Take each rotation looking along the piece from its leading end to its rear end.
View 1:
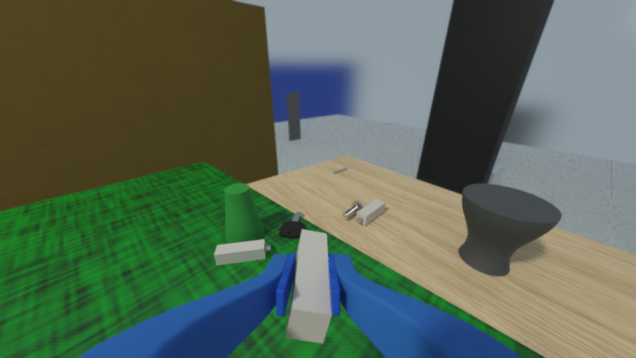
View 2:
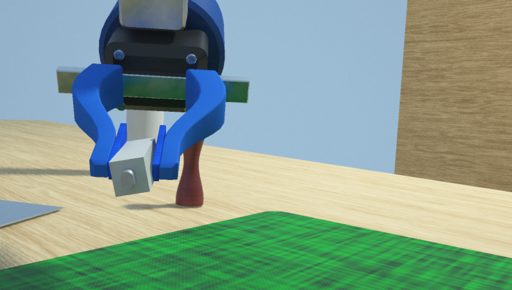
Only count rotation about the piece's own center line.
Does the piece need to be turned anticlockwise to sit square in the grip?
No
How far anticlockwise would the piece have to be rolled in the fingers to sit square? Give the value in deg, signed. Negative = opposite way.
-12
